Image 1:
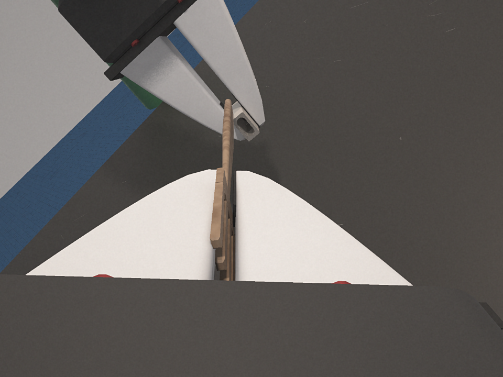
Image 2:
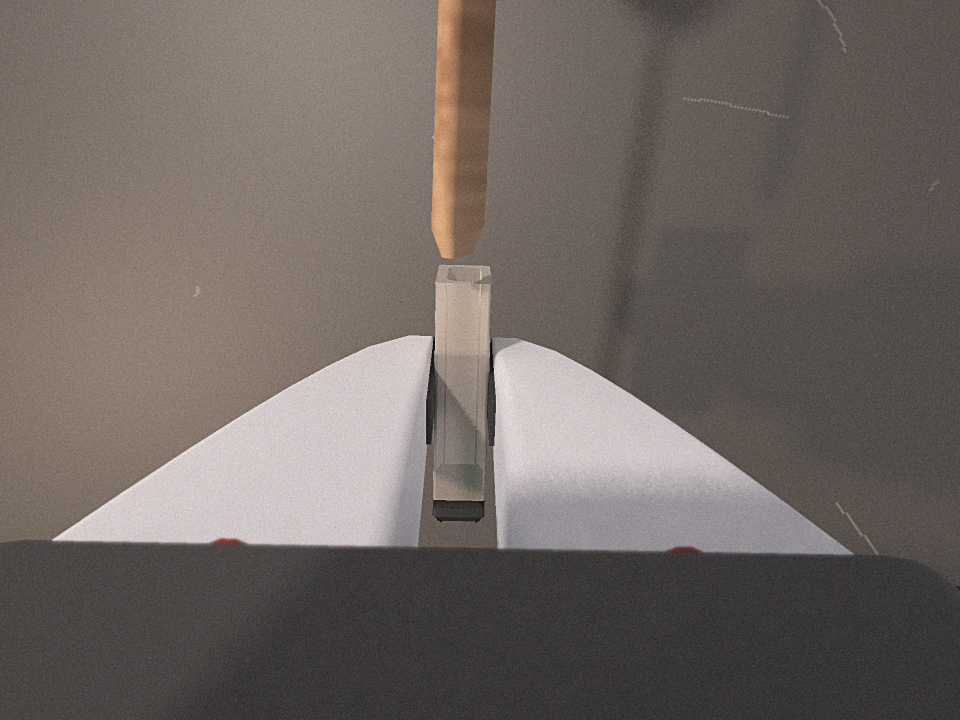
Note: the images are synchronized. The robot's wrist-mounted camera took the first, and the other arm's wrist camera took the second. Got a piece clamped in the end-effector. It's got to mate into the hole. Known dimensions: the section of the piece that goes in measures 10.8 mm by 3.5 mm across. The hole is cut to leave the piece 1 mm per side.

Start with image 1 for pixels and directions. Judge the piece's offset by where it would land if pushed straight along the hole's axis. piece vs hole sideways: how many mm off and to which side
9.2 mm, left
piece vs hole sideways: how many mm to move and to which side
9.2 mm, right
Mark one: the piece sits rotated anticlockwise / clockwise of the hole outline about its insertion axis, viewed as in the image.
clockwise
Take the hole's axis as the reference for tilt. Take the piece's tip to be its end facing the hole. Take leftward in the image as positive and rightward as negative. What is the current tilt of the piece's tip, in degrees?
-2°
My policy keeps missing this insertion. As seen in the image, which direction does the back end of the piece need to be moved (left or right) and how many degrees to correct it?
Right, 2 degrees
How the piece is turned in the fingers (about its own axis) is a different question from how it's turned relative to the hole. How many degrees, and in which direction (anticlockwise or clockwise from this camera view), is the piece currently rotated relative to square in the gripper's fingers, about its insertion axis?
12°, anticlockwise
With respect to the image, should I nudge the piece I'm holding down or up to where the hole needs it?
down
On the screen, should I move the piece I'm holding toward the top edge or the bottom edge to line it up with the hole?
bottom
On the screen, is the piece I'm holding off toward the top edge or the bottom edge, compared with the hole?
top
